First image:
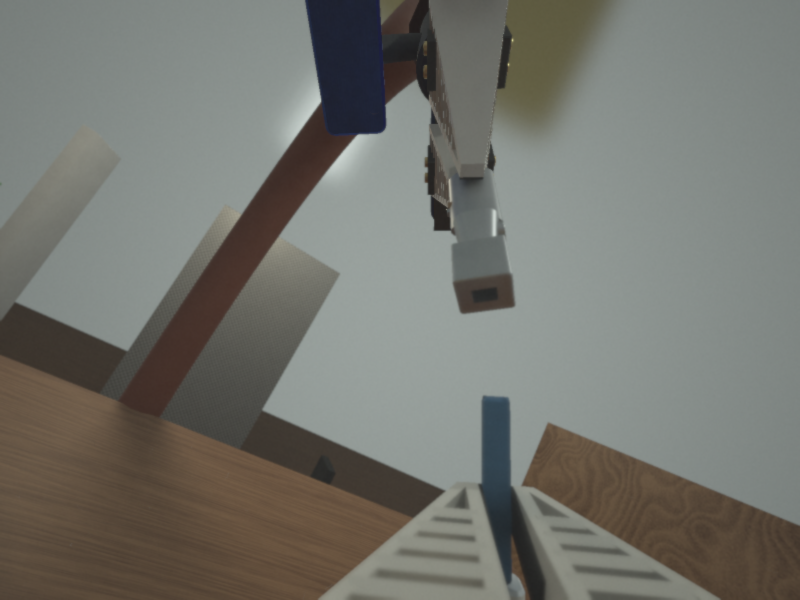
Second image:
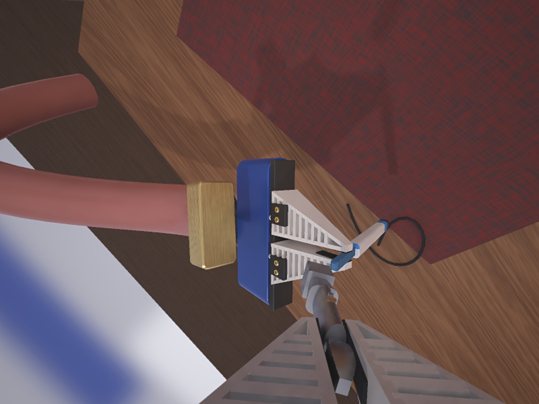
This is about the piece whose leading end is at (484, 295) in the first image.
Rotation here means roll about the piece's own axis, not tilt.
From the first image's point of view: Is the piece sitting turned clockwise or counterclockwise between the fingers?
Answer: Counterclockwise
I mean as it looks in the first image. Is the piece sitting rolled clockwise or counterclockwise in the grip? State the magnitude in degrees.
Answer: Counterclockwise, 13°
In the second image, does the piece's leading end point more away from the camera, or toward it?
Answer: Away
